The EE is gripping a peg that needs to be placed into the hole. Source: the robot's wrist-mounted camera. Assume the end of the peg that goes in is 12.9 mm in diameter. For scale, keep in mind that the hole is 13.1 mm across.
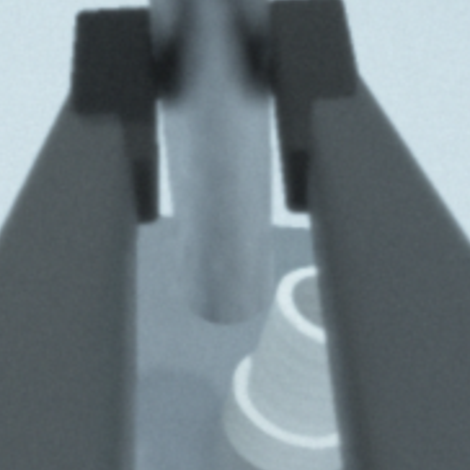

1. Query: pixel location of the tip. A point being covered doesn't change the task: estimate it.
(227, 287)

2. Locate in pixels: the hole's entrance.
(334, 304)

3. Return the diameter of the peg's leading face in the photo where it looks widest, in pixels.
77 px

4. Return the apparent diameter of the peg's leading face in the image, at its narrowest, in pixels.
67 px

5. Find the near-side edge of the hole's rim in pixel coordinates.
(325, 331)

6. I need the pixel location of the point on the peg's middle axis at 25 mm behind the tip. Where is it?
(221, 187)

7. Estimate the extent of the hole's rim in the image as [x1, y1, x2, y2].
[291, 274, 376, 335]

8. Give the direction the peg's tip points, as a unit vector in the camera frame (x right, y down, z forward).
[0.02, 0.61, 0.79]

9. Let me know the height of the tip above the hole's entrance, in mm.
4.8 mm

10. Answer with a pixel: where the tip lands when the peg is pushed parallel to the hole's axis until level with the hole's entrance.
(219, 312)

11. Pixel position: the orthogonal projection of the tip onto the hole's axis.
(343, 279)

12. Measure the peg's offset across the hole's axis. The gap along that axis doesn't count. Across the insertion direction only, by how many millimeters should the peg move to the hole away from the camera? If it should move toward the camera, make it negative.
+10.6 mm

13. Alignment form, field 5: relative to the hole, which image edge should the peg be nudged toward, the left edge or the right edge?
Right edge

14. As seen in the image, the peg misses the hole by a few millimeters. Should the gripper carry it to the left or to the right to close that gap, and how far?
To the right, 15.1 mm

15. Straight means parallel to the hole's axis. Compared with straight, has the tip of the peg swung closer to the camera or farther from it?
farther

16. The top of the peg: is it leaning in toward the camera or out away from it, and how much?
In toward the camera, 23 degrees

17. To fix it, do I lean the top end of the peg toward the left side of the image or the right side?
Right side

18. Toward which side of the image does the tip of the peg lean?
Right
